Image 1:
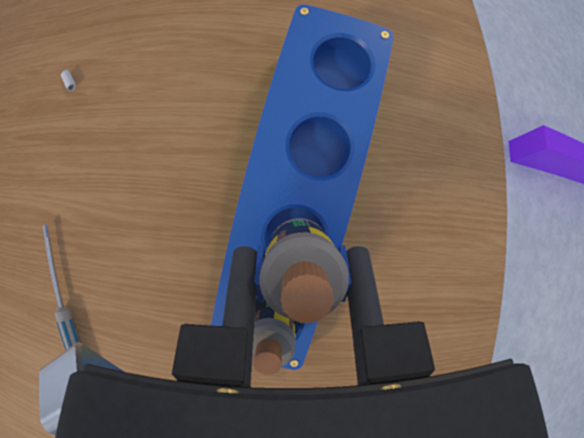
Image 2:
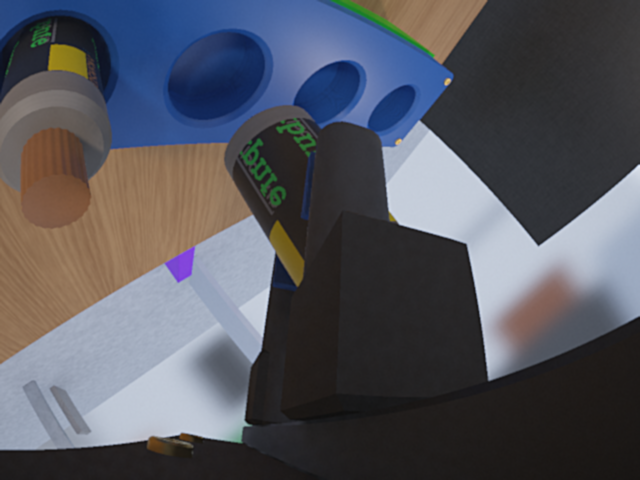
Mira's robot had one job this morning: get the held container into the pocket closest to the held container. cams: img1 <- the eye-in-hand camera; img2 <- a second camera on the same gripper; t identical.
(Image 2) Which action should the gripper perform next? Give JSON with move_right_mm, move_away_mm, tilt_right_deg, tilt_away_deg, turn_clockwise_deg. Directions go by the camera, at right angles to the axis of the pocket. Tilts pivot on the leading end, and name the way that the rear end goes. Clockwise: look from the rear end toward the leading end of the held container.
{"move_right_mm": -0.8, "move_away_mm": -1.7, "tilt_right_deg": 0, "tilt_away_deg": 0, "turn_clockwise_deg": 0}
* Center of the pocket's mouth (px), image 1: (295, 238)
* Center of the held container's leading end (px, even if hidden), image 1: (299, 247)
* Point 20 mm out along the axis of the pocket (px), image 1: (296, 246)
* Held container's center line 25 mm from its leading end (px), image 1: (301, 262)
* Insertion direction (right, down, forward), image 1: [-0.01, -0.11, 0.99]
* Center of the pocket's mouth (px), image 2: (220, 81)
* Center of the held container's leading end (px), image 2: (266, 140)
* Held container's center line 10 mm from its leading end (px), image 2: (284, 166)
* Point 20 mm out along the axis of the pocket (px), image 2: (247, 119)
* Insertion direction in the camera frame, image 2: [-0.54, -0.78, 0.32]
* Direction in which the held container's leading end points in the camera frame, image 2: [-0.54, -0.78, 0.32]
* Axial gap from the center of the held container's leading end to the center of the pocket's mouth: 28.2 mm
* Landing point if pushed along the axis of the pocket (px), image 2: (225, 83)
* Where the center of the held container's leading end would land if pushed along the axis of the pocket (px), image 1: (297, 235)

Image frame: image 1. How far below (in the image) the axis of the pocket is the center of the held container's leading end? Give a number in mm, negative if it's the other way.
-1.6
